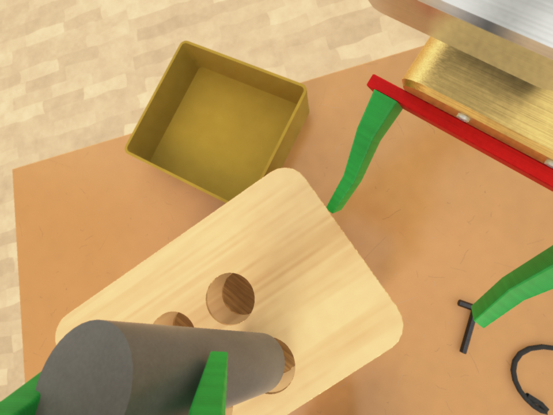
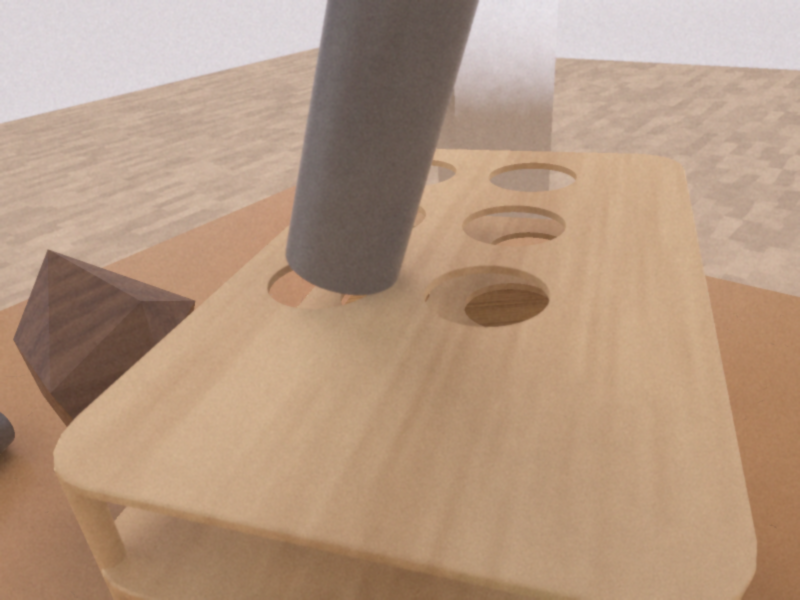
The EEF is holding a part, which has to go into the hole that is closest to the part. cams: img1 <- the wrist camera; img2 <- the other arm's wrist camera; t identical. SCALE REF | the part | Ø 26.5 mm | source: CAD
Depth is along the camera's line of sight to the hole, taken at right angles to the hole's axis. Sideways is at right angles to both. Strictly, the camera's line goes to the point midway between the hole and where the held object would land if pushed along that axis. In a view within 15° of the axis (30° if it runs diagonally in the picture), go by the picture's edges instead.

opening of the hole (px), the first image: [268, 365]
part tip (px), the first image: [259, 362]
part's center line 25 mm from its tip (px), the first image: [236, 365]
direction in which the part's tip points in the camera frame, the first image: [0.33, 0.39, 0.86]
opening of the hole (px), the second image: [325, 279]
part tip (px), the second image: [343, 260]
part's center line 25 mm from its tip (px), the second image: [366, 160]
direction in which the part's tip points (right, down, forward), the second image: [-0.24, 0.79, 0.57]
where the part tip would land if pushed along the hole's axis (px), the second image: [345, 277]
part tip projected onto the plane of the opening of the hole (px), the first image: [261, 358]
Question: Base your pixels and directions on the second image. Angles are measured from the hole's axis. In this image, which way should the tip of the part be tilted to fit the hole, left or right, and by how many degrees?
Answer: Right, 17 degrees
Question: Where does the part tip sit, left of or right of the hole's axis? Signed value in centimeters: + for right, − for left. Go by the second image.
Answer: 0.47
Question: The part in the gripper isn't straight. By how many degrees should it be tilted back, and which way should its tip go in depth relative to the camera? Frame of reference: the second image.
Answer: 8°, tip toward the camera
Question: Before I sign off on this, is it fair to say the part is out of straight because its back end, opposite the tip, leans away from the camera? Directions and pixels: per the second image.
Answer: No
